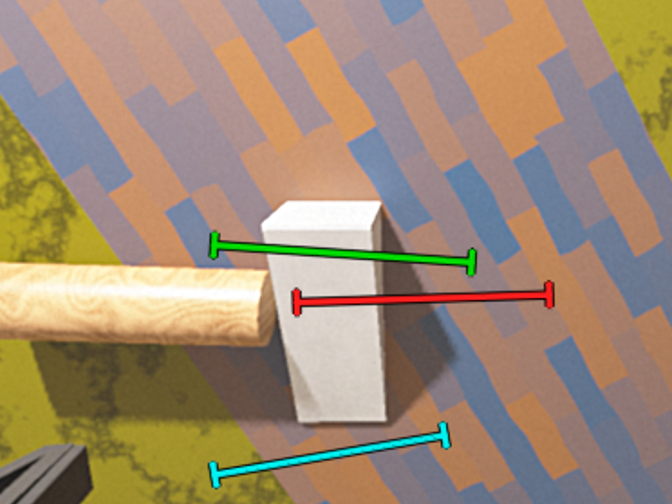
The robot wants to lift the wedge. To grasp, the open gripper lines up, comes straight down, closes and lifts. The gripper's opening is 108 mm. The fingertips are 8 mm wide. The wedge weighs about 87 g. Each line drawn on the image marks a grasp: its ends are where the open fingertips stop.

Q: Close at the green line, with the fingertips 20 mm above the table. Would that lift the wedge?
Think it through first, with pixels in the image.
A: Open fingertips: (214, 245) and (471, 262)
Way in: clear.
The fingers overlap it by 17 mm from their tips.
Width at the pads: 40 mm
Once gripped, the pads press on it head-on.
Weight: about 87 g
Center of mass: (332, 293), 20 mm horizontally from the middle of where it's gripped
The pads can hold that.
Answer: Yes.
